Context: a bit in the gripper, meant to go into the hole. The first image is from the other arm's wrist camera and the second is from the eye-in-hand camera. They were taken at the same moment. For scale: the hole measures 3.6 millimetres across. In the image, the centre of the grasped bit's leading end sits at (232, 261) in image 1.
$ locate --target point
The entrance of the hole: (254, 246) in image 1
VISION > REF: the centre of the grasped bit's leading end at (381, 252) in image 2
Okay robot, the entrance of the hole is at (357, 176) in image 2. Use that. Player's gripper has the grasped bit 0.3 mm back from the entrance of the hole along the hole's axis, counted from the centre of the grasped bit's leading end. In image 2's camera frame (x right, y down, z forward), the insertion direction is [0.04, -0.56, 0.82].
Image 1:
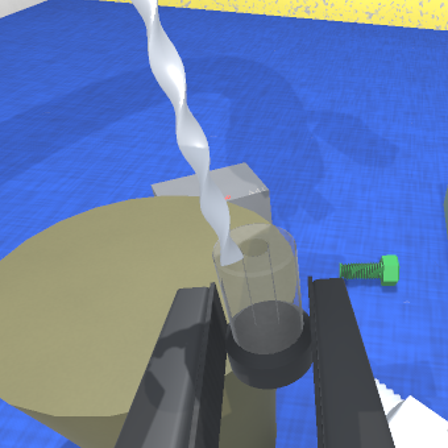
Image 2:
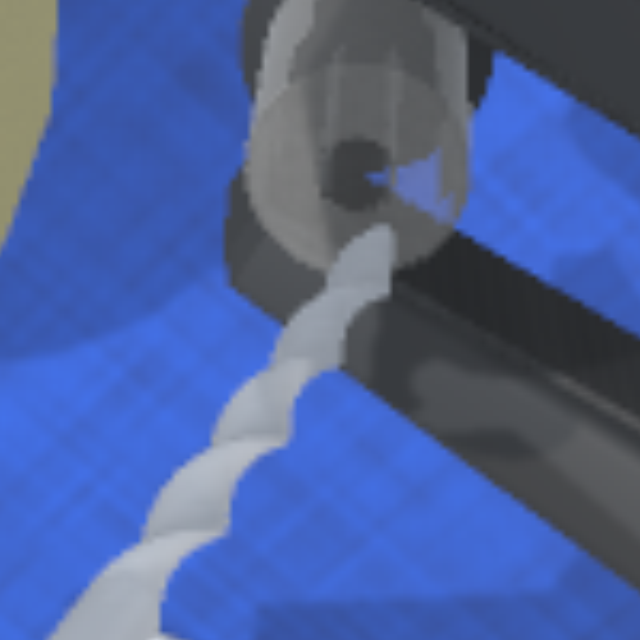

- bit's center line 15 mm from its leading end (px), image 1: (191, 139)
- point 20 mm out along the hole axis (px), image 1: (227, 90)
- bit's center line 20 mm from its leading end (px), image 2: (241, 446)
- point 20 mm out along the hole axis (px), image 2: (343, 372)
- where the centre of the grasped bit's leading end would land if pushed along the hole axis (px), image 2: (381, 249)
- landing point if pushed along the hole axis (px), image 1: (232, 263)
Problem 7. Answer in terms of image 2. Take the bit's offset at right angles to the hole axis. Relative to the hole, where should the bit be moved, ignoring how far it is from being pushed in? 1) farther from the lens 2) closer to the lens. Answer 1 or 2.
2
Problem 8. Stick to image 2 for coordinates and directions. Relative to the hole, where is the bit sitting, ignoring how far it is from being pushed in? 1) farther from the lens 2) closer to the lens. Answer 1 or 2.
1
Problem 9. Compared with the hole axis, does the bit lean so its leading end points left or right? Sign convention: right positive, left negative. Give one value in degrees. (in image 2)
16
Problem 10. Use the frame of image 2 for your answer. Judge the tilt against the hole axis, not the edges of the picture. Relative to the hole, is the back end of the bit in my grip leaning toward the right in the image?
No
